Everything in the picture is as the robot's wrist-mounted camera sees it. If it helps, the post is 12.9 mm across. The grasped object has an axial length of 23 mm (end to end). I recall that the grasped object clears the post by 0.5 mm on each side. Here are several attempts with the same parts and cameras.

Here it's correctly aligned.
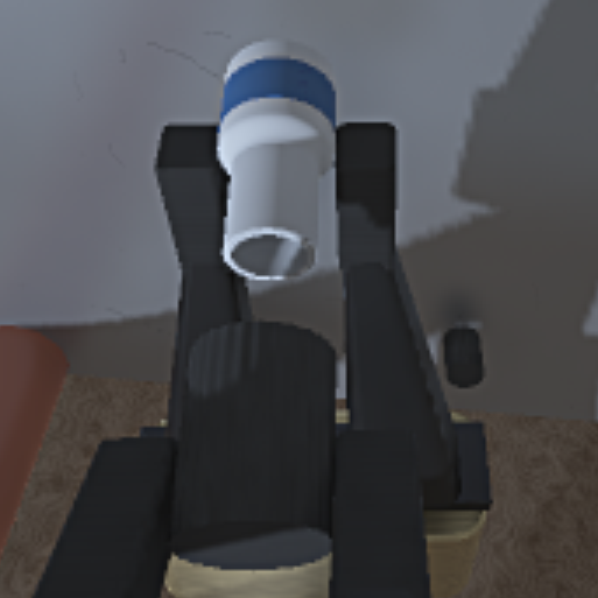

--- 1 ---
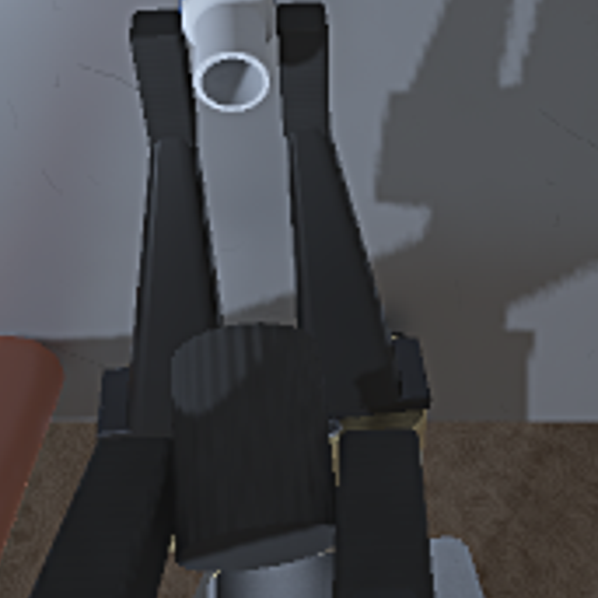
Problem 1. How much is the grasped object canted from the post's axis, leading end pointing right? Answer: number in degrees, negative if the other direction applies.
-1

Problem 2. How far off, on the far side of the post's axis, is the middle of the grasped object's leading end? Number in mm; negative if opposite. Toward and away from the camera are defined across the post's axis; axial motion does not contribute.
0.1

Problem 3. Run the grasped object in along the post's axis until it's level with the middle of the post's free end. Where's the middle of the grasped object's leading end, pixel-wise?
x=232, y=83
